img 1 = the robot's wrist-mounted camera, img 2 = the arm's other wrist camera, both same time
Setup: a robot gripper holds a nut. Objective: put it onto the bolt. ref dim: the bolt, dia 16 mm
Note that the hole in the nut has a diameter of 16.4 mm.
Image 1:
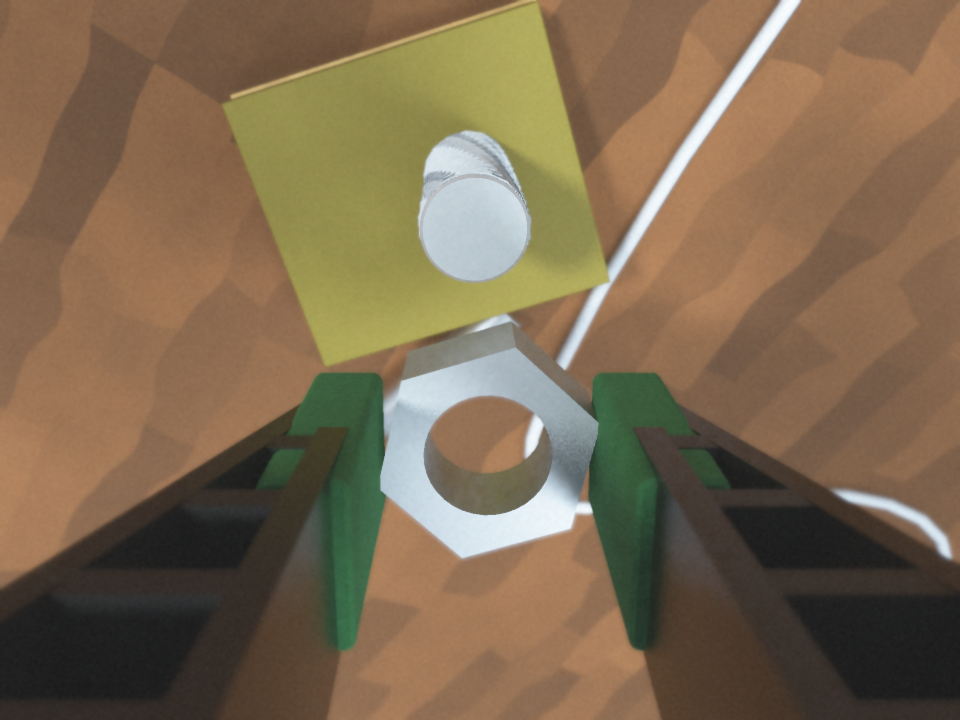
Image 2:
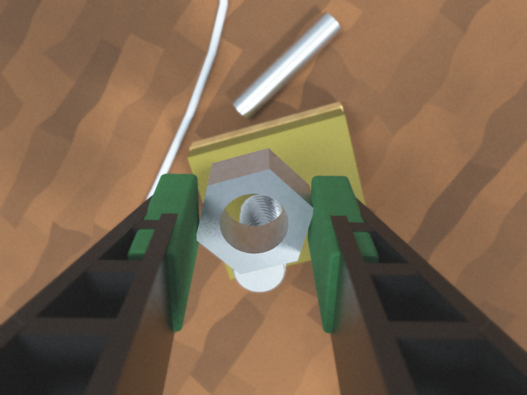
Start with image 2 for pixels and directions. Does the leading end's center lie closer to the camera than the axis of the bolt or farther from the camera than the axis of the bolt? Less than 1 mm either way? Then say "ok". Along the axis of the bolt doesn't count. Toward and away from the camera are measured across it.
closer
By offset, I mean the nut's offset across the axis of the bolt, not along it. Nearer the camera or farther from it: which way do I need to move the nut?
Farther from it.
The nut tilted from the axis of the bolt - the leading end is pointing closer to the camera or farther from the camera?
closer
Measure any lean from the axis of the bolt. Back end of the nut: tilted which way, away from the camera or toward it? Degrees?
Away from the camera, 5°
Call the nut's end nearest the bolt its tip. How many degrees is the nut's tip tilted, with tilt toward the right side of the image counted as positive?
-2°
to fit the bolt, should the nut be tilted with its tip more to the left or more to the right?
right
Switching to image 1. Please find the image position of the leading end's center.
[486, 419]
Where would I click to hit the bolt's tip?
[474, 230]
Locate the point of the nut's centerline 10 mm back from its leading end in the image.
[487, 446]
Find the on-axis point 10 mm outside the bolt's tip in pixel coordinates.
[477, 248]
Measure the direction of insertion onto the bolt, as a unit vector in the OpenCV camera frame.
[-0.03, -0.37, 0.93]
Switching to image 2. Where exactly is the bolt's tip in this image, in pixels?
[259, 270]
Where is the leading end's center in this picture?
[254, 199]
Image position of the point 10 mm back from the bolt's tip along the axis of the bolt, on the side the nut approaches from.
[258, 288]
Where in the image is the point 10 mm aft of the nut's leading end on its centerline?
[254, 217]
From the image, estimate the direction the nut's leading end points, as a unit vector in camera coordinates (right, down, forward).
[0.00, -0.45, 0.89]
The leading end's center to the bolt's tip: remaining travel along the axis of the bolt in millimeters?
7.2 mm
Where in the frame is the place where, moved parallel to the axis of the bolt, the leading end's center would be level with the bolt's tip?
[255, 189]
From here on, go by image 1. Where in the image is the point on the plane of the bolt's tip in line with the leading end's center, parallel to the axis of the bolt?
[484, 398]
